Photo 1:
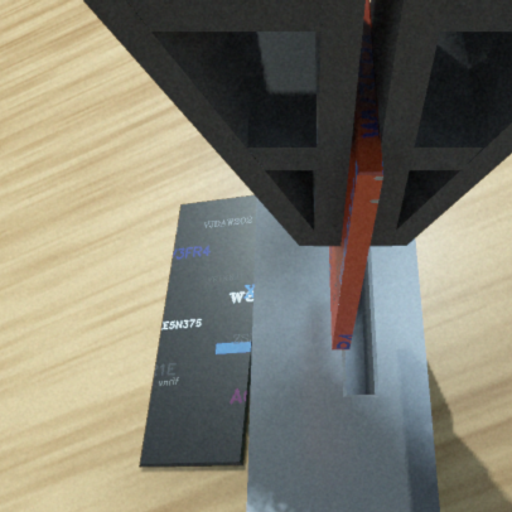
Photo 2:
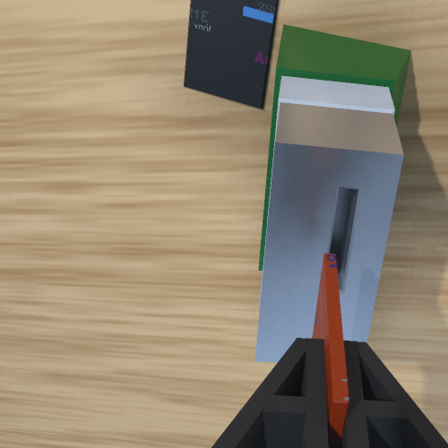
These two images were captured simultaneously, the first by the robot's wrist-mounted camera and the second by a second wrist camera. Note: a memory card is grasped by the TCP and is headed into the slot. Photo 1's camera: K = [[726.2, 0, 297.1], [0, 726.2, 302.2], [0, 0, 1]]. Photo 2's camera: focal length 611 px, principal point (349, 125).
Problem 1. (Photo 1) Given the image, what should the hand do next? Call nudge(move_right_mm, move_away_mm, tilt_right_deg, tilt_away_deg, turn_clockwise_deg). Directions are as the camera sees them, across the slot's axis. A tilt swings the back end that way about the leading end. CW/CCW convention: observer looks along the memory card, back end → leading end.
nudge(3.5, 2.7, -1, -2, 0)
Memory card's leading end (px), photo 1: (337, 264)
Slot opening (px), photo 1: (357, 311)
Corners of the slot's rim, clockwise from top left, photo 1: (341, 237), (367, 237), (375, 393), (346, 393)
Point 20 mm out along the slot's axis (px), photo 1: (369, 237)
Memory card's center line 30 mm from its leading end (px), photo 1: (361, 84)
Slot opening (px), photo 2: (340, 242)
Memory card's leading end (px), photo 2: (322, 306)
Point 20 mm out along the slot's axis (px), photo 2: (344, 311)
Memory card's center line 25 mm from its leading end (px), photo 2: (327, 421)
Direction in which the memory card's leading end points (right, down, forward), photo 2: [-0.08, -0.41, 0.91]
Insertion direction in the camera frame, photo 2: [-0.05, -0.44, 0.90]
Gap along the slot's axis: 16.9 mm
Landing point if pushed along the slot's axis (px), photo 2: (321, 249)
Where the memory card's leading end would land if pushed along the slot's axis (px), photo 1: (332, 324)
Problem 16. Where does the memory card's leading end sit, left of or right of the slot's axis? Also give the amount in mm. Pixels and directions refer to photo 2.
Left, 4.1 mm
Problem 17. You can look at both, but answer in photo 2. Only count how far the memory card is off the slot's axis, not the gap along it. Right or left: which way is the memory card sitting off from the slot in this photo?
left
